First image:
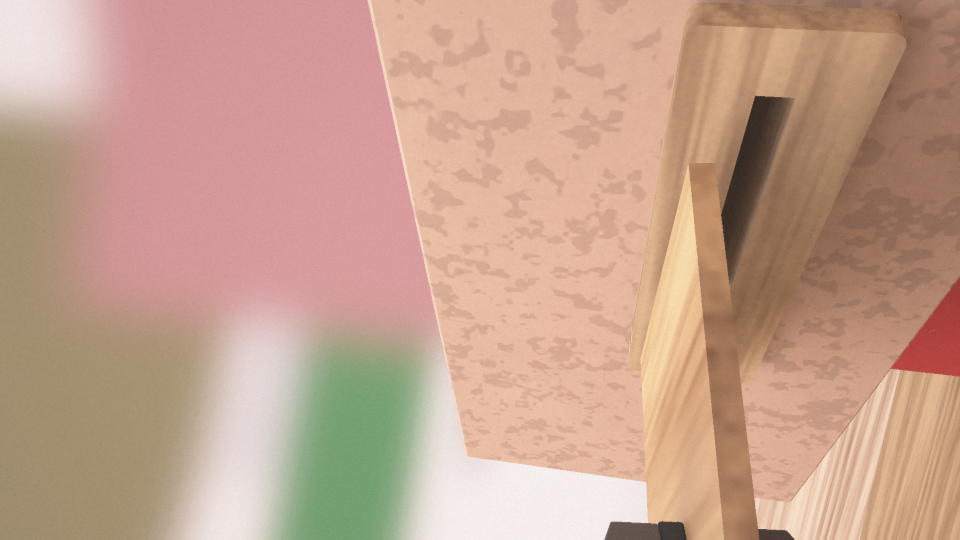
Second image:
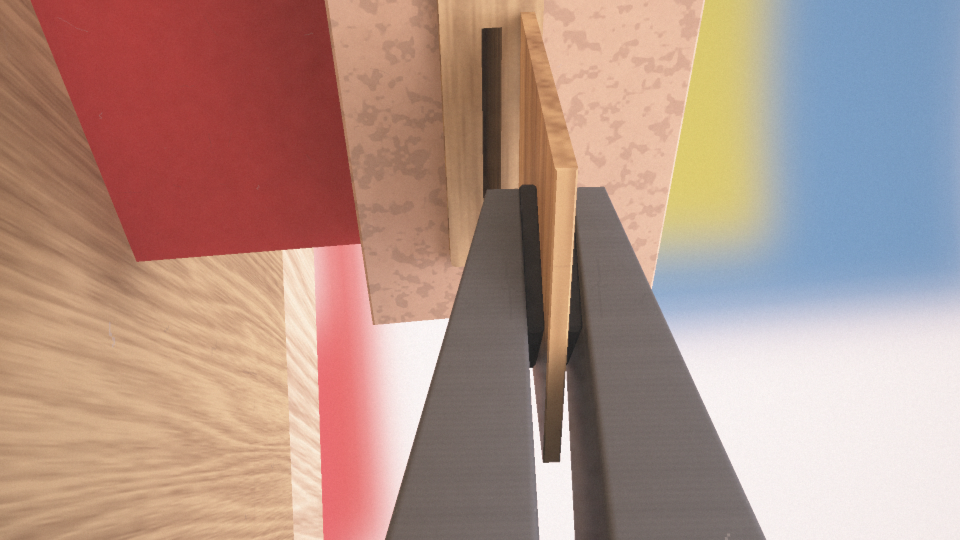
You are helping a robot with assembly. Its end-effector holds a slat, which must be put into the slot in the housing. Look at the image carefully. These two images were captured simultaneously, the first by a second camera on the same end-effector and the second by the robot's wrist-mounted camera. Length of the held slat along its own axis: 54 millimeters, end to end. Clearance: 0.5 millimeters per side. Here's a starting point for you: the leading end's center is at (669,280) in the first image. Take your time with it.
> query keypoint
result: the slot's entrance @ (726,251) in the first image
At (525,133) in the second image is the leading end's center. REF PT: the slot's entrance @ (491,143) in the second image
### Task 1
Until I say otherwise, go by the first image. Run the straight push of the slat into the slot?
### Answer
Not yet. Swing the slat's rear end 4.8° to the left and 7.0° nearer to the camera, pivoting on its leading end. Move the slat 6 mm to the right and 2 mm nearer to the camera. Then guide it straight in.
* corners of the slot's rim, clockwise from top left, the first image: (755,95), (795,98), (708,353), (682,350)
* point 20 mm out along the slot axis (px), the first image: (730,425)
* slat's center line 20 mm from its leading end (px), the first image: (682,464)
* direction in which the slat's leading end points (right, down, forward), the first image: [0.07, -0.86, 0.51]
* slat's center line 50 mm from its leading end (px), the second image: (554,312)
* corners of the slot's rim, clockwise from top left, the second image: (481,28), (501,27), (500,237), (483,238)
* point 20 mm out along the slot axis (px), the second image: (508,210)
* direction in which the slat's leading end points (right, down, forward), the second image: [-0.01, -0.56, 0.83]
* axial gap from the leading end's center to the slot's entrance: 2 mm
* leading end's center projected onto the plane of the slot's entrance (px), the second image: (523,126)
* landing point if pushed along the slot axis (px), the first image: (670,263)
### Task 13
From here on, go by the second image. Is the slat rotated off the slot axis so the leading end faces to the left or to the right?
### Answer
right
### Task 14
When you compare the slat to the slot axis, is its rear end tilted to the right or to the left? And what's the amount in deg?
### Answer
left, 4.0°
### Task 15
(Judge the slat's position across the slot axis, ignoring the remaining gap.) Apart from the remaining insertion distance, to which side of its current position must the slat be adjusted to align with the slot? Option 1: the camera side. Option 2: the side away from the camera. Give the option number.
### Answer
2
